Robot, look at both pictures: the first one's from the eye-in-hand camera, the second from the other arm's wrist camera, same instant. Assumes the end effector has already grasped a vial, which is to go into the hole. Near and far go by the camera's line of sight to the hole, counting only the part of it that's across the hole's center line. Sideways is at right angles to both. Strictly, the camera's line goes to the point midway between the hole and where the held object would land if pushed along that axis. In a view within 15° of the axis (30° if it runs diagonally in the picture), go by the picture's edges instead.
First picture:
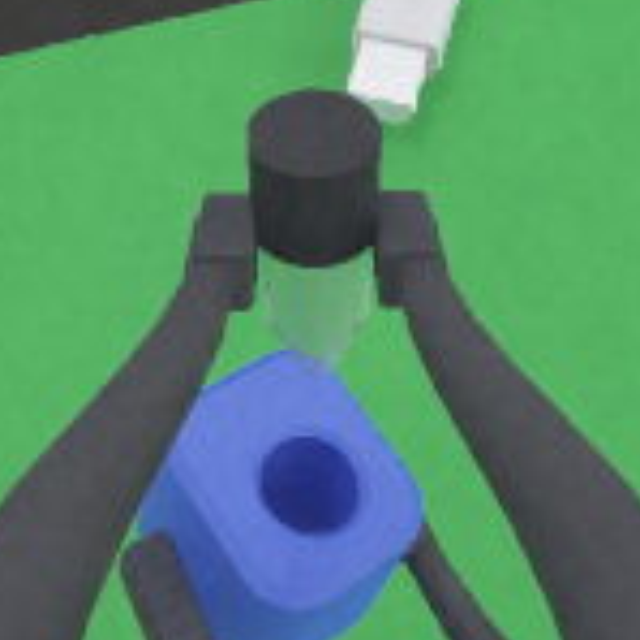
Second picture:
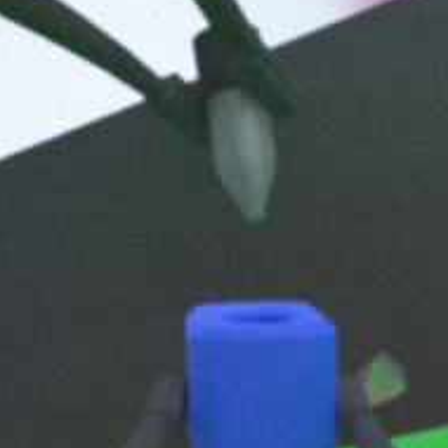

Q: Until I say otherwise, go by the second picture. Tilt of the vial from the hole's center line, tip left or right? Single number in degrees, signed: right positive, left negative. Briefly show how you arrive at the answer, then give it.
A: Tip at (254, 218)
30 mm back along its center line: (232, 77)
If it were straight, that would be at (252, 65)
The difference has a component of 20.8 px left
At about 4.95 px/mm, that's 20.8 / 4.95 = 4.2 mm
Its back end leans asin(4.2 / 30) = 8° that way, so its tip points right
=> +8
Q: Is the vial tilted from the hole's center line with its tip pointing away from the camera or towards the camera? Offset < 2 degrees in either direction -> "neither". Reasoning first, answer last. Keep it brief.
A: If it were straight, the vial would be seen about 88° from end-on
It's seen about 101° from end-on
Its back end leans 101 - 88 = 13° away from the camera, so its tip points towards the camera
=> Towards
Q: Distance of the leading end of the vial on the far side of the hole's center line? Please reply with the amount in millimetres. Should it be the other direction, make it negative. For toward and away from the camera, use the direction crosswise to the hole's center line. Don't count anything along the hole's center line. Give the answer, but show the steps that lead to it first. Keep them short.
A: The second picture: tip at (254, 218), hole at (260, 315)
The first picture: tip at (317, 368), hole at (311, 480)
Let g be the gap along the axis, d the offset away from the second picture's camera, and s the offset to the right in the second picture
s ≈ -0.9 mm
In the second picture it looks 19.8 mm out along the axis: 0.98 g + 0.18 d = 19.8
In the first picture it looks -5.4 mm across the axis (right is positive): -0.81 d + 0.59 s = -5.4
Solving: g = 19.1 mm, d = 6.0 mm
=> +6.0
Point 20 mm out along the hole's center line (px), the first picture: (348, 402)
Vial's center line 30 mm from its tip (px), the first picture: (314, 189)
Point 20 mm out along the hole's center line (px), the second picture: (259, 215)
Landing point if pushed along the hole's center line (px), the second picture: (256, 310)
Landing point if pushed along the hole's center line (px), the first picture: (284, 443)
